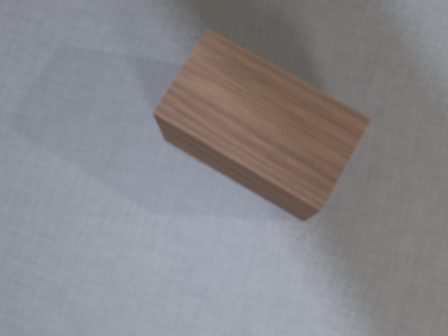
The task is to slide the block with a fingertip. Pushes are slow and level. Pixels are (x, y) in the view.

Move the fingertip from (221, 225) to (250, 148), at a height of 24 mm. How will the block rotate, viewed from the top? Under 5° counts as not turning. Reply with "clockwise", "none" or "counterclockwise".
none
